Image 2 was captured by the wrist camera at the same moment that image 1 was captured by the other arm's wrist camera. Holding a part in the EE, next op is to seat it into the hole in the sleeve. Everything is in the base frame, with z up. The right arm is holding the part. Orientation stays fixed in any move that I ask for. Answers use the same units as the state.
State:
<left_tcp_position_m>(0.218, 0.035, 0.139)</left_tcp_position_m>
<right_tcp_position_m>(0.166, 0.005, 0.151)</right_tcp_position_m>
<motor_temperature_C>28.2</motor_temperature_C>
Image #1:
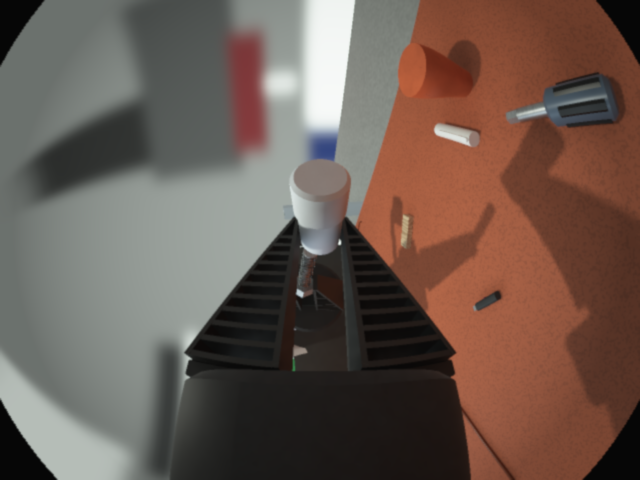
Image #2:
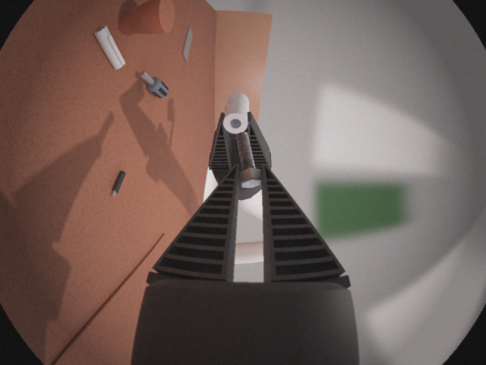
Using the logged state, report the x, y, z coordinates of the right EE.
(0.166, 0.005, 0.151)
